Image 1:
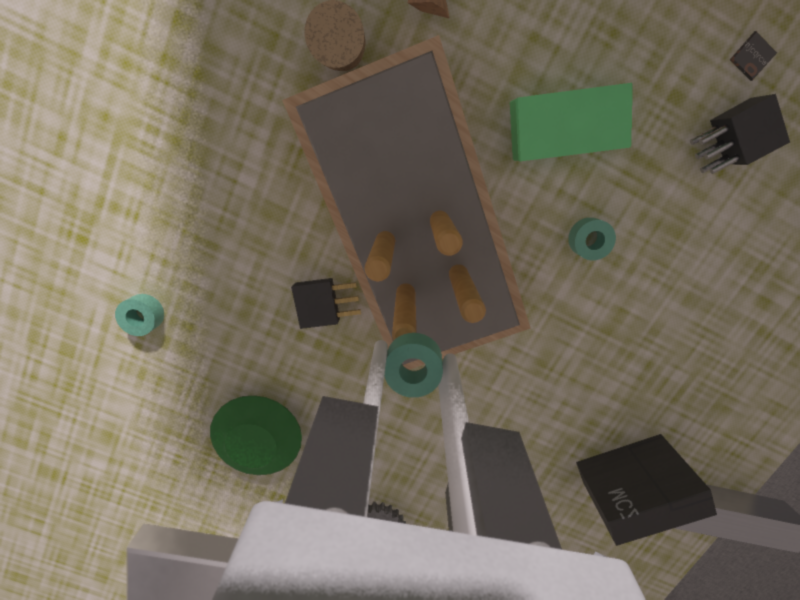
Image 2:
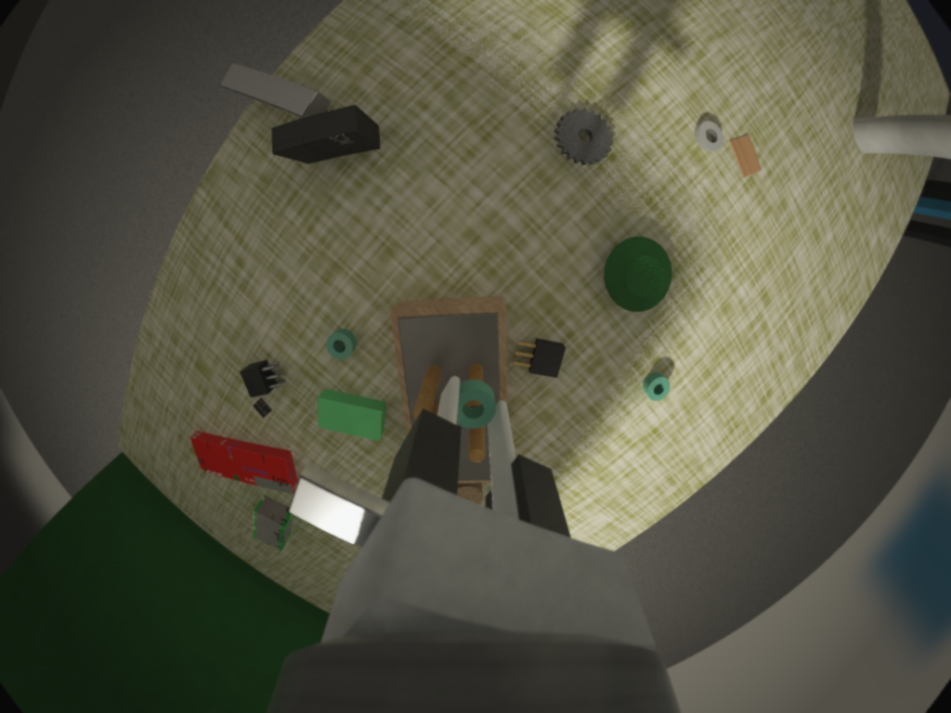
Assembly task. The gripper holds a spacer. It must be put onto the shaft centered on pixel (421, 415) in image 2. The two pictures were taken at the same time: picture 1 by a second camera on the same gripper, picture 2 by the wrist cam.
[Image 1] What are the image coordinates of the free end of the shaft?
[473, 312]
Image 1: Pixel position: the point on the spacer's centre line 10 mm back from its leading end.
[413, 369]
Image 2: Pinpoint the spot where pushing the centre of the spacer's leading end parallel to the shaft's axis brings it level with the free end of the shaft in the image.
[472, 398]
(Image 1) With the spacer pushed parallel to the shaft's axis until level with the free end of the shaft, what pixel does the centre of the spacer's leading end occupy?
[414, 357]
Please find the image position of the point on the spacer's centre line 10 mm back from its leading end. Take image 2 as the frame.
[473, 408]
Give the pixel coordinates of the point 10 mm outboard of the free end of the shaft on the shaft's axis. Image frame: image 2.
[418, 426]
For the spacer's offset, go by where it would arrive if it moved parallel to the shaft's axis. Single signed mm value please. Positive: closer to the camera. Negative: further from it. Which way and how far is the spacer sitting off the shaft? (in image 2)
15.5
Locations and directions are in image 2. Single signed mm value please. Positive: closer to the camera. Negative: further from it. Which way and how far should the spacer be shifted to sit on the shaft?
-15.5
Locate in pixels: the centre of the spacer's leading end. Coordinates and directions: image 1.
[414, 358]
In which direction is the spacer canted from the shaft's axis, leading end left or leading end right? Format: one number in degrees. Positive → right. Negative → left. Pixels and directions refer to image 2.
-2
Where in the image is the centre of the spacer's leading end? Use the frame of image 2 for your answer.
[472, 398]
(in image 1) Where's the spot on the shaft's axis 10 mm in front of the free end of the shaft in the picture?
[477, 321]
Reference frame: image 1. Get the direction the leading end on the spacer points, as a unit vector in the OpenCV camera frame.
[0.03, -0.31, 0.95]
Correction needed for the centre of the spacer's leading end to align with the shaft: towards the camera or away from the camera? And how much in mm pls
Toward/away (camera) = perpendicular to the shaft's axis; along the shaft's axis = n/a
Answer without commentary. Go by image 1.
14.2 mm towards
